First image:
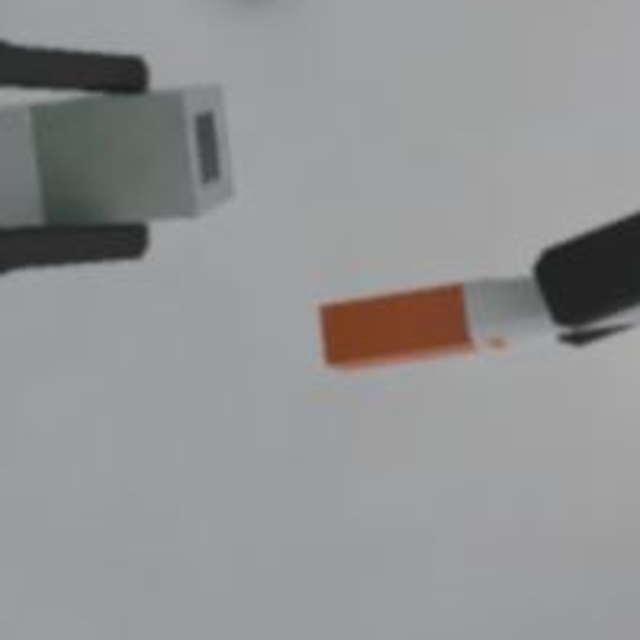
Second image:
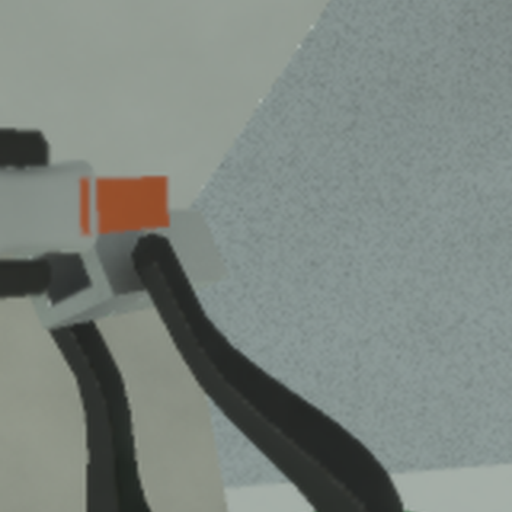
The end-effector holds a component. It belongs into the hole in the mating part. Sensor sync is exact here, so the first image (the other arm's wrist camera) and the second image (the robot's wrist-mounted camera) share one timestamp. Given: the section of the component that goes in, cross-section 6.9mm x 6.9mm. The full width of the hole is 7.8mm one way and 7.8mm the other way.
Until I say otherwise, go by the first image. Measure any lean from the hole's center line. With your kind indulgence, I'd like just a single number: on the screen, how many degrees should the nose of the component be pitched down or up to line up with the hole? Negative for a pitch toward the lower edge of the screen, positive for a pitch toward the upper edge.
+6°
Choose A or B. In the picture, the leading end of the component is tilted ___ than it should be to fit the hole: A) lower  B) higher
A
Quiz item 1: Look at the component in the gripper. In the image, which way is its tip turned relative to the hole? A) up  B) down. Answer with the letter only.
B
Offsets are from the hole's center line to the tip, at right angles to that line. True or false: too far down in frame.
True
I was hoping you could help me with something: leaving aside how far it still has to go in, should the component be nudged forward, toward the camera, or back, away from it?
forward
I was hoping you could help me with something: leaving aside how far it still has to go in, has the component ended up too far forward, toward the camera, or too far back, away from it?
back
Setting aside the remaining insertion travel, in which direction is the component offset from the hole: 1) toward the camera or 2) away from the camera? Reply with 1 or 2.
2
